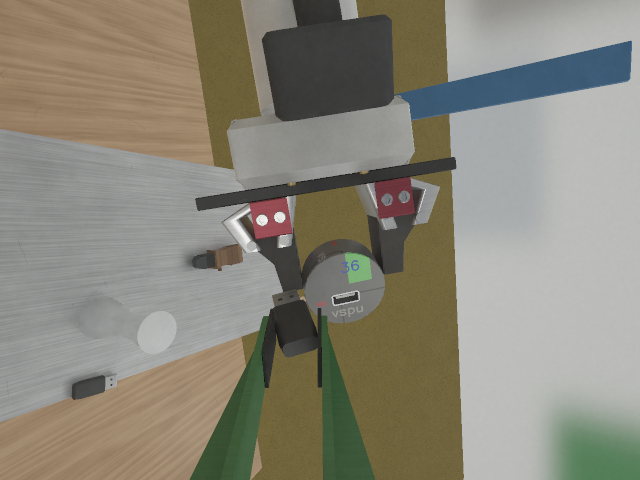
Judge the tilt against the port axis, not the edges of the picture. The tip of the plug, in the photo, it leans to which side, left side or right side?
left
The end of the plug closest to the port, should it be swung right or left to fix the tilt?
It should be swung right.
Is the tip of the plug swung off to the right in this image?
No.
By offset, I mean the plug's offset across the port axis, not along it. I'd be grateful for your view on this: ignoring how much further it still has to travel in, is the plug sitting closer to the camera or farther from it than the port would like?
closer
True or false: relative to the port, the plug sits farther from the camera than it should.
False
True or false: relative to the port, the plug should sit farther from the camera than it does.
True
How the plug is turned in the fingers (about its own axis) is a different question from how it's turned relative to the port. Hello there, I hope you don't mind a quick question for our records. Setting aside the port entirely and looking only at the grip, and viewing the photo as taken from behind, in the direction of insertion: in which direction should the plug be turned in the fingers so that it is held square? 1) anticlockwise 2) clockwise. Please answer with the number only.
2
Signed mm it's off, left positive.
29 mm
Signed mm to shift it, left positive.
-29 mm
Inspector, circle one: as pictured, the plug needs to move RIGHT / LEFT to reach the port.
Right
